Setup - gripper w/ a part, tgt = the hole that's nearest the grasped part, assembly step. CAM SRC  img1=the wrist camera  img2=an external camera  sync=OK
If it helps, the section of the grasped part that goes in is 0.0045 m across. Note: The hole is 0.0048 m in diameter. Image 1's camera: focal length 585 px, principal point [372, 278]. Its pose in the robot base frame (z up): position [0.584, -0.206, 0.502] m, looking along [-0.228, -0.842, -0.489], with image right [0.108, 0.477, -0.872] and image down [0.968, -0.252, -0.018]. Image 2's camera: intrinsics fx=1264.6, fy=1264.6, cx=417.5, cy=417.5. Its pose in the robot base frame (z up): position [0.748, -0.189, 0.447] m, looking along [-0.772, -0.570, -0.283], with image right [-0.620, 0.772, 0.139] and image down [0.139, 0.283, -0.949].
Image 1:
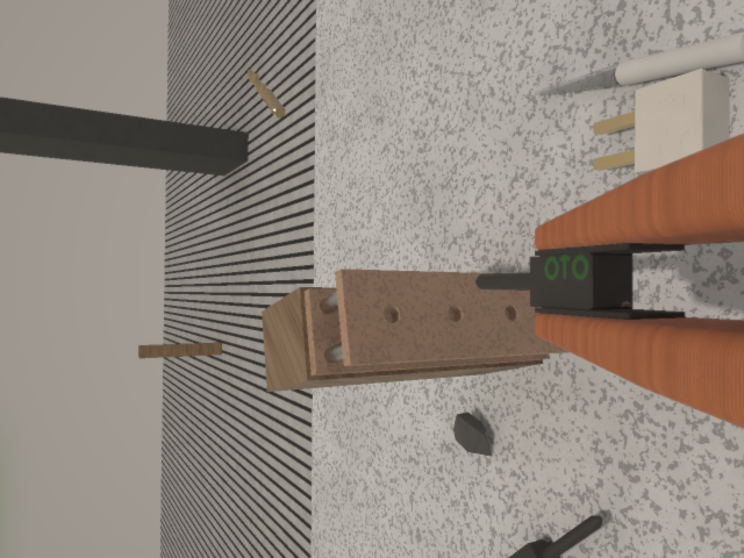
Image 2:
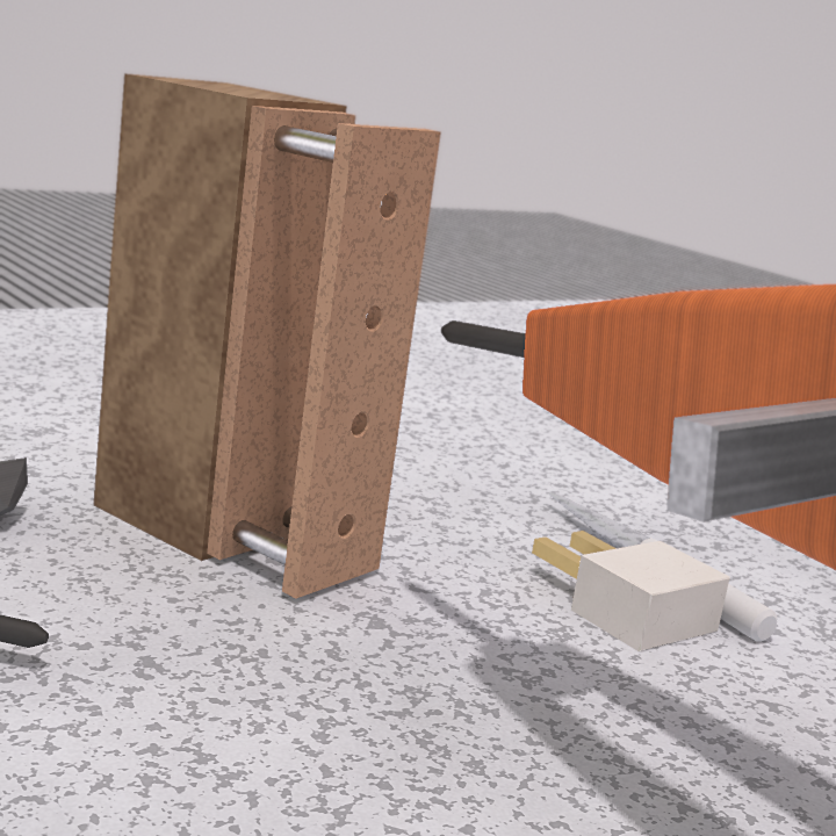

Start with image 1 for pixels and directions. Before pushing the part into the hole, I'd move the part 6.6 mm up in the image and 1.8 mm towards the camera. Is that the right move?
No. That move goes the wrong way. Tilt the part's rear end 11.5° up in the image and 11.8° away from the camera, pivoting on its leading end. Move the part 6.6 mm down in the image and 1.8 mm towards the camera. Then guide it straight in.
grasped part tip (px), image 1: [478, 281]
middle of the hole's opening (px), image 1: [455, 313]
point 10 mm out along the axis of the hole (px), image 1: [476, 306]
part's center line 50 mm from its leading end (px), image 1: [607, 281]
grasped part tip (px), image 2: [444, 330]
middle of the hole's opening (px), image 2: [374, 318]
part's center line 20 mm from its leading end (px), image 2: [511, 343]
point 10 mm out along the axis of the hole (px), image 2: [413, 330]
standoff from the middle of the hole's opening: 12.4 mm
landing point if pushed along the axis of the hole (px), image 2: [396, 315]
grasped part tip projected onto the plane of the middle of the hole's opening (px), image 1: [452, 291]
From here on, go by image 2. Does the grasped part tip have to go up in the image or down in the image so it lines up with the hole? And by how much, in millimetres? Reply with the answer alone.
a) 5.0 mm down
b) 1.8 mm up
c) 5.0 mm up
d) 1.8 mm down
d
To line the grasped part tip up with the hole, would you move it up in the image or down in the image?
down
